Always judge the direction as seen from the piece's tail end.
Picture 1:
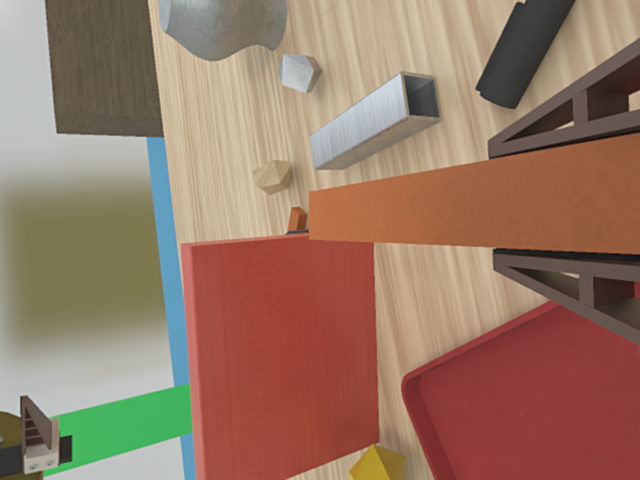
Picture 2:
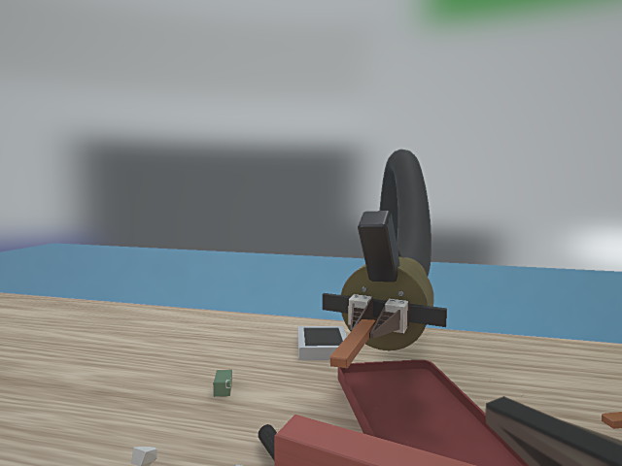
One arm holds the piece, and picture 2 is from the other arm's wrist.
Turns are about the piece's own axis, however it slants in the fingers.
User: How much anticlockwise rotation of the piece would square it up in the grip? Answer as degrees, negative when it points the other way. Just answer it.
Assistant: 4
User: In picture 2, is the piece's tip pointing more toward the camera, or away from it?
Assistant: toward
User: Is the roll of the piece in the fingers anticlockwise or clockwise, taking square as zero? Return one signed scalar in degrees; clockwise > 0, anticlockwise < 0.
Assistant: 4
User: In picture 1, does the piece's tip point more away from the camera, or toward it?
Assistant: away
